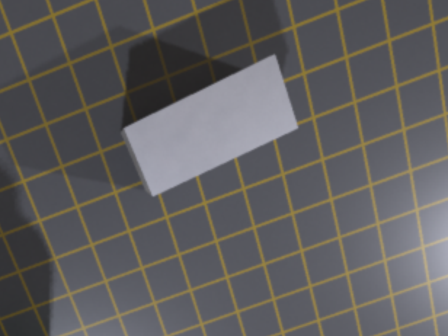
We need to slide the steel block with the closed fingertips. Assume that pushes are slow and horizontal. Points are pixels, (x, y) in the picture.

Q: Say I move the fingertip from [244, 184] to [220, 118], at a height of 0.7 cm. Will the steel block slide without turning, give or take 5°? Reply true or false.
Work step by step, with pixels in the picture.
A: In the picture, it goes mostly up.
The center of mass is at [202, 130]. Projected to the push's height, it's at [197, 131].
The push's line passes right of the center of mass.
Pushing up, right of the center of mass, turns it counterclockwise.
Answer: false
